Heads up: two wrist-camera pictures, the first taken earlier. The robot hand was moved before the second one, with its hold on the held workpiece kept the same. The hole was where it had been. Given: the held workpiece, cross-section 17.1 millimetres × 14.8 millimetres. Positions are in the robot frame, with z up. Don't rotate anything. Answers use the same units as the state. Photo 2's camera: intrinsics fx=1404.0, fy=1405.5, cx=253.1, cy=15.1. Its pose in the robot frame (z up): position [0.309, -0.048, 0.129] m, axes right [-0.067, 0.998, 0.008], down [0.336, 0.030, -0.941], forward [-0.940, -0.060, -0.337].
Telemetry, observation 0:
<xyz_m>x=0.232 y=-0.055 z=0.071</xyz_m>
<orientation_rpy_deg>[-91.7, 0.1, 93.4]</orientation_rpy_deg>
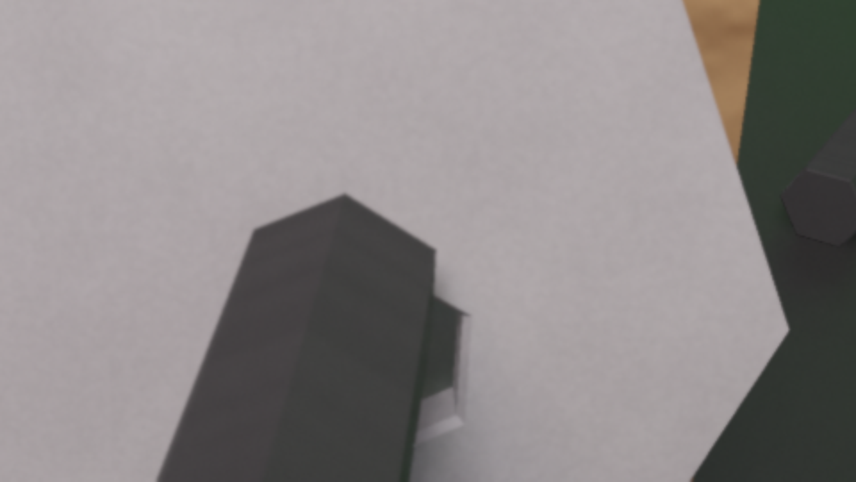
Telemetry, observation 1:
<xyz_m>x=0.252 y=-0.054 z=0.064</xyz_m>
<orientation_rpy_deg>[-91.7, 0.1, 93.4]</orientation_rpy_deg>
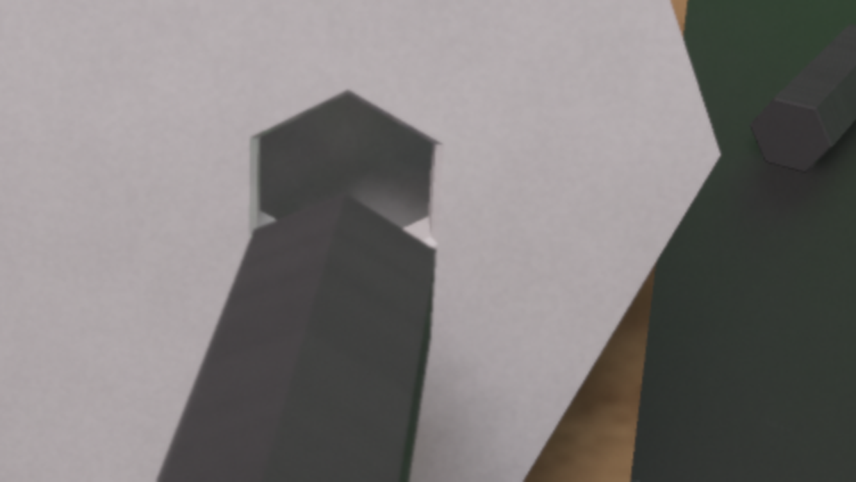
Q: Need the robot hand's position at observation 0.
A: x=0.232 y=-0.055 z=0.071
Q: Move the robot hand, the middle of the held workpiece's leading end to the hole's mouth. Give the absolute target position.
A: x=0.230 y=-0.054 z=0.061
